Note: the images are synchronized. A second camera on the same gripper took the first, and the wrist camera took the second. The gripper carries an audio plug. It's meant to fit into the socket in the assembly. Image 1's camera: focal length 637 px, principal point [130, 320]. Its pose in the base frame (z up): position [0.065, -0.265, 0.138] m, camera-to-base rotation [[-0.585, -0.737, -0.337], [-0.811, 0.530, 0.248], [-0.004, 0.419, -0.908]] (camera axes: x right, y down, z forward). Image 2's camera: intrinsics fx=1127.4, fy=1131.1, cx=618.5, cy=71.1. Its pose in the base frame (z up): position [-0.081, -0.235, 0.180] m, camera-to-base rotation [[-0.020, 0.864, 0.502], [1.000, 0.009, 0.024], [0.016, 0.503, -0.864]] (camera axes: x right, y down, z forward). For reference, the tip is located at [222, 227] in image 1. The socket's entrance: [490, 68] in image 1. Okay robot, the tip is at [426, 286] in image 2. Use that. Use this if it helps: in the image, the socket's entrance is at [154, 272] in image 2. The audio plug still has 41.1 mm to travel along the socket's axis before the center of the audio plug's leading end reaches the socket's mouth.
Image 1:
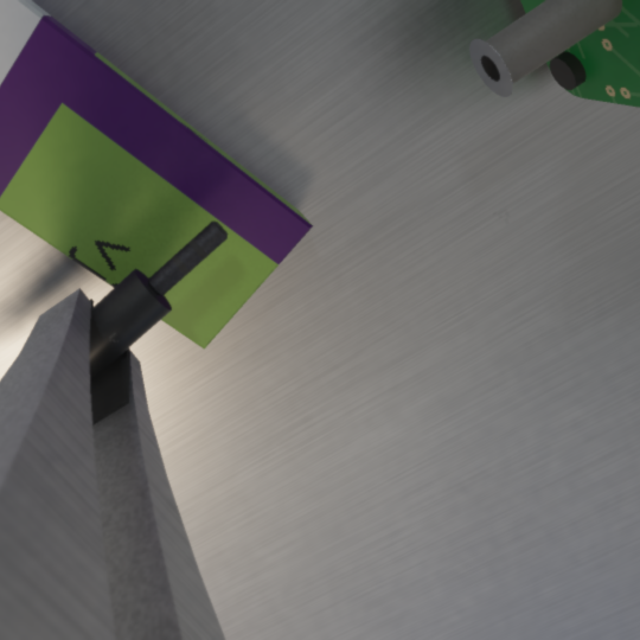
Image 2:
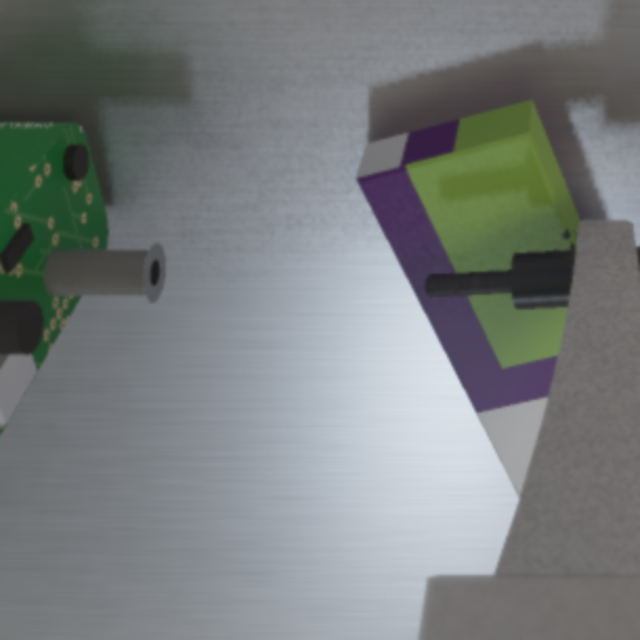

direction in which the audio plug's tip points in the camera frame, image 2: [-0.99, 0.07, 0.10]
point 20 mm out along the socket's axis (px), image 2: [287, 273]
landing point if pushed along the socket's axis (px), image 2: [157, 284]

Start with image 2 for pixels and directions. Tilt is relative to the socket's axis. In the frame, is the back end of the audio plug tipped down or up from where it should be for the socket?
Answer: up

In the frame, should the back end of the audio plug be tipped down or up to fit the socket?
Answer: down

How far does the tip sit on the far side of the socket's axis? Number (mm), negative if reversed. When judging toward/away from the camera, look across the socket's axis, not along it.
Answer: 1.6

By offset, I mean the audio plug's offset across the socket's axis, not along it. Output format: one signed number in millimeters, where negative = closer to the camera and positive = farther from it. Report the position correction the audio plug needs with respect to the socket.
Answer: -1.6
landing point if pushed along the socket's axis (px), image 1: [483, 52]
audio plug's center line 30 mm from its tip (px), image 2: [620, 275]
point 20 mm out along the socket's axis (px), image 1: [356, 156]
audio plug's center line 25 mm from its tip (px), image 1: [102, 335]

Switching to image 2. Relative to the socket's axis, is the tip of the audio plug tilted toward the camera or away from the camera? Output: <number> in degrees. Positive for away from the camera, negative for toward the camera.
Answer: 8

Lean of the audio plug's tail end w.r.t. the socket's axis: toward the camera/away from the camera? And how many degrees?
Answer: toward, 8°
